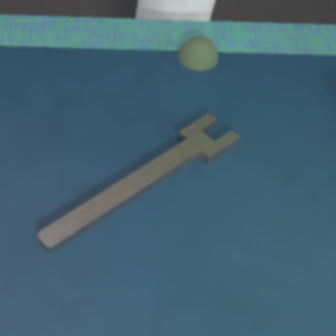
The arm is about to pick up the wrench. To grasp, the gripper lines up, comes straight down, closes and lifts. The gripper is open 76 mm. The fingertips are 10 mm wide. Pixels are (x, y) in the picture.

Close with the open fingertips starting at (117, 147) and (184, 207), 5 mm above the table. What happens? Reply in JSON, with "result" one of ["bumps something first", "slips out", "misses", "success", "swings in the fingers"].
{"result": "success"}
